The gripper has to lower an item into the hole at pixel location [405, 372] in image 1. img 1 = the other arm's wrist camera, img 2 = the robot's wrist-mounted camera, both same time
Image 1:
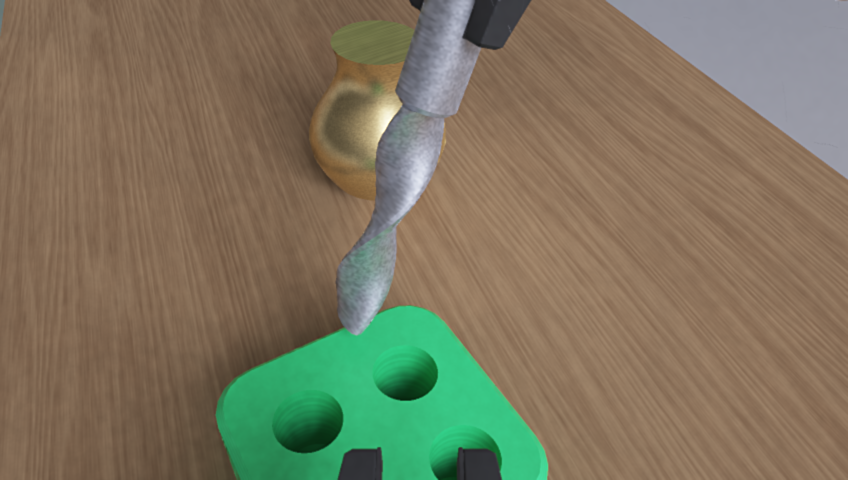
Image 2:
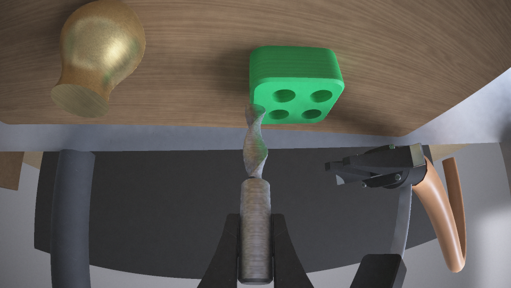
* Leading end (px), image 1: (350, 317)
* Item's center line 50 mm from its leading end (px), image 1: (419, 118)
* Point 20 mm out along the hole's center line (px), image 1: (407, 315)
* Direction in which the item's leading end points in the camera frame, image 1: [-0.32, 0.82, 0.47]
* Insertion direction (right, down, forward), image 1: [-0.04, 0.71, 0.70]
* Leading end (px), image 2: (255, 107)
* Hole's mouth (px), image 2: (283, 96)
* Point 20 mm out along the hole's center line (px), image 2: (286, 126)
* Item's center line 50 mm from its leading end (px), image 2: (255, 178)
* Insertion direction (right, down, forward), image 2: [-0.05, -0.94, 0.35]
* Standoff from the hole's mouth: 4.7 mm
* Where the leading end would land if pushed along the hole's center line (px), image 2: (255, 101)
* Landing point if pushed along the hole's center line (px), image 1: (350, 329)
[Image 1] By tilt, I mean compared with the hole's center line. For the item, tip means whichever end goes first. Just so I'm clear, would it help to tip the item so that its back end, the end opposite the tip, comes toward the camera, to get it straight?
Yes
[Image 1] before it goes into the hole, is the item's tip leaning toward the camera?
yes
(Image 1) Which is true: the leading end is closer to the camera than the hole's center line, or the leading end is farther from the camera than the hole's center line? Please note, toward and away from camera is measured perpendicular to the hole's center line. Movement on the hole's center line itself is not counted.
Farther
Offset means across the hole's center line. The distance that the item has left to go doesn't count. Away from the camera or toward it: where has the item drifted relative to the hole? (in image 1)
Away from it
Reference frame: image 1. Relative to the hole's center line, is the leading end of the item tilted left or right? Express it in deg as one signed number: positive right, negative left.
-17
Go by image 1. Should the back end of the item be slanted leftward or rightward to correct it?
It should be slanted leftward.
